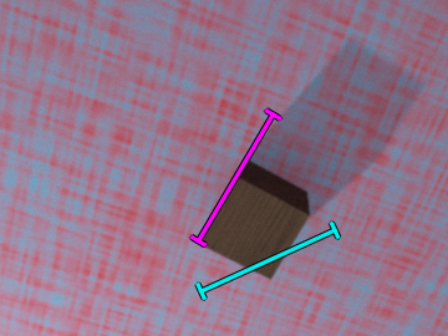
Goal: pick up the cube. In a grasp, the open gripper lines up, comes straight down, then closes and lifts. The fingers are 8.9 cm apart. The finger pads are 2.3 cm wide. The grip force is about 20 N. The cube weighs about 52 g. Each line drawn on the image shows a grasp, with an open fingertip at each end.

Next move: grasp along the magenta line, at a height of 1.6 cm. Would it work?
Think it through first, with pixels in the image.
Open fingertips: (198, 241) and (273, 114)
Way in: clear.
The fingers overlap it by 2.8 cm from their tips.
Width at the pads: 4.4 cm
Once gripped, the pads press on it head-on.
Weight: about 52 g
Center of mass: (257, 216), 1.9 cm horizontally from the middle of where it's gripped
The pads can hold that.
Answer: Yes.
